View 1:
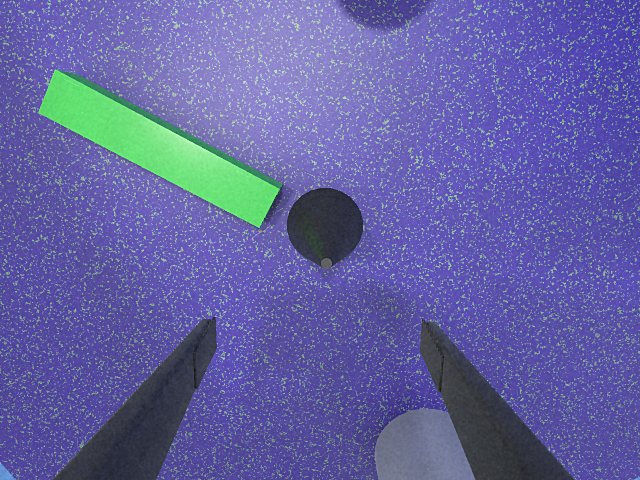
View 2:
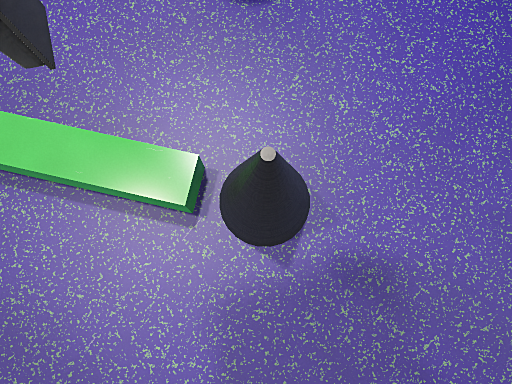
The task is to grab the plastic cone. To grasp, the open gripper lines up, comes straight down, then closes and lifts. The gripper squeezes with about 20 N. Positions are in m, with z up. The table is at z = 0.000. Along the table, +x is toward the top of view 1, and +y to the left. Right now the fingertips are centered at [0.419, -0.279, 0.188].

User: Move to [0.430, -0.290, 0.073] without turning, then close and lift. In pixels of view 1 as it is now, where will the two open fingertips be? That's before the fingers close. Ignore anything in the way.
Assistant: [278, 230] and [399, 232]

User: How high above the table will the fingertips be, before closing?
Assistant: 0.073 m

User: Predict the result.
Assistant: A finger catches its edge, and pushes it aside.

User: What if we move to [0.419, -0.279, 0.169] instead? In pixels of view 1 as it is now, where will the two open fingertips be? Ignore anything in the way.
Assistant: [227, 314] and [410, 316]

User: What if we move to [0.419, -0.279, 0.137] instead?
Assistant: [241, 284] and [397, 286]
